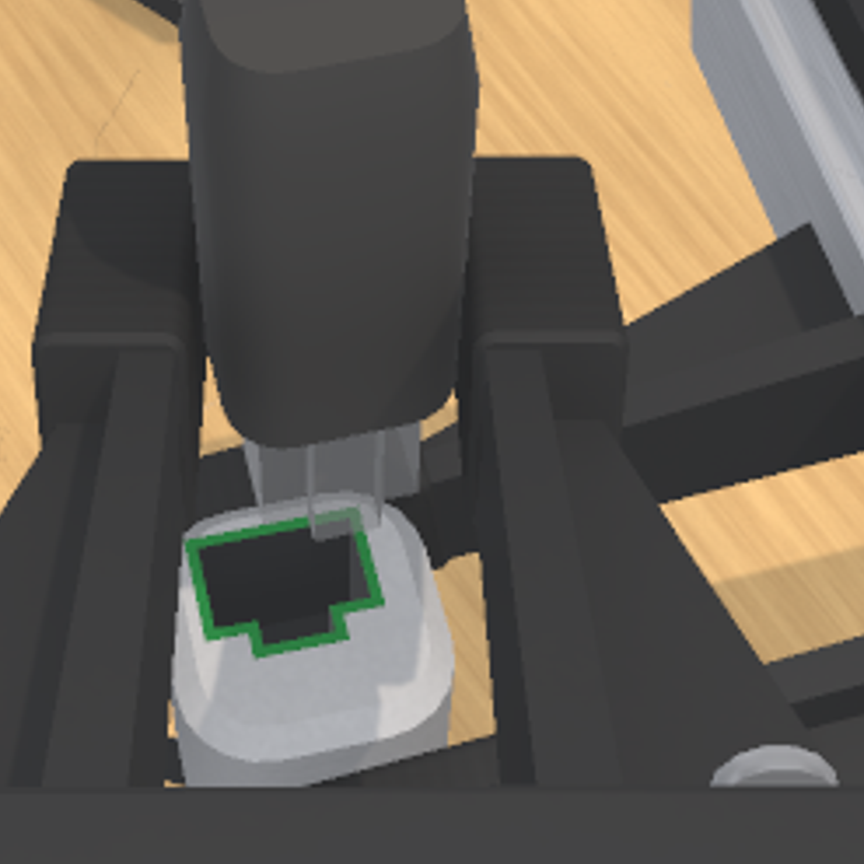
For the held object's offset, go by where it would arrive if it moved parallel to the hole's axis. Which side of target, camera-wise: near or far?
Far.
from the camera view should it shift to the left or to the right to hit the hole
to the left
